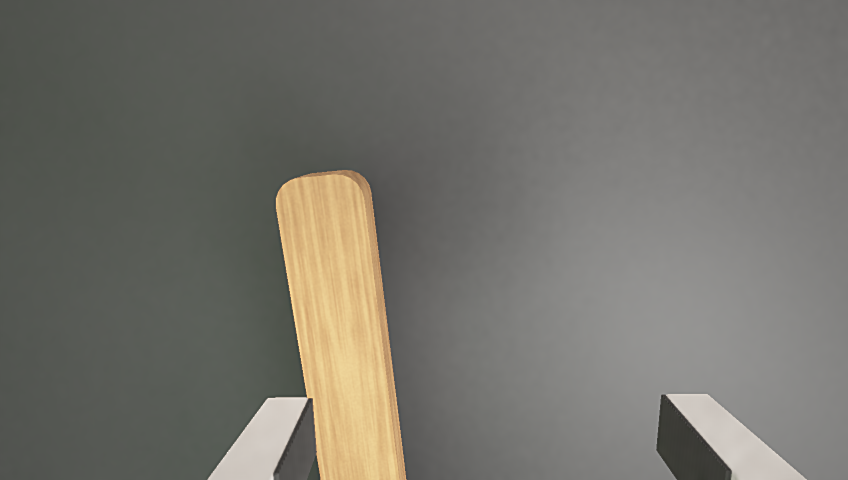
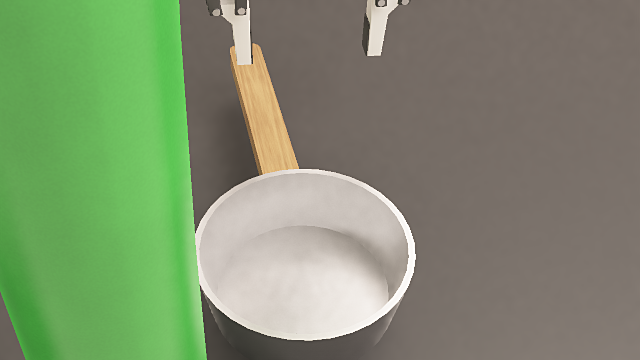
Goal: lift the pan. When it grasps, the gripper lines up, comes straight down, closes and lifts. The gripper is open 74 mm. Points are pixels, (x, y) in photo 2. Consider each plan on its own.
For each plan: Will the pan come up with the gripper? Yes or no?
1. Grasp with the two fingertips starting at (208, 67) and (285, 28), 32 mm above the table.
No
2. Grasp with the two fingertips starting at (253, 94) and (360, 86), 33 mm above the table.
No
